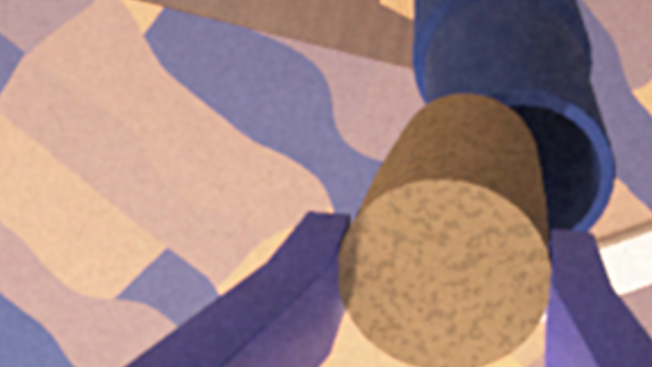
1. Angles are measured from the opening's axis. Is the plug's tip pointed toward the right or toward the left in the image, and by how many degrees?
Toward the right, 5°

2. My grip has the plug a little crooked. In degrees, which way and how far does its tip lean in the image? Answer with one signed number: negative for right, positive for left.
-5°

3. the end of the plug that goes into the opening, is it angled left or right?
right

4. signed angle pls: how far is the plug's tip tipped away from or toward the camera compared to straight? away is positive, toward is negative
+7°

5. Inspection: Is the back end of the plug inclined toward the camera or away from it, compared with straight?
The back end is inclined 7° toward the camera.

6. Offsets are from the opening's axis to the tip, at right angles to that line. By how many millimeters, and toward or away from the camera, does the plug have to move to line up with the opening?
6 mm away from the camera.

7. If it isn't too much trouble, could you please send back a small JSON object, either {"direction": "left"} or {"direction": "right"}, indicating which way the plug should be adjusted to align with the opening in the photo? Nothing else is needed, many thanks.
{"direction": "right"}
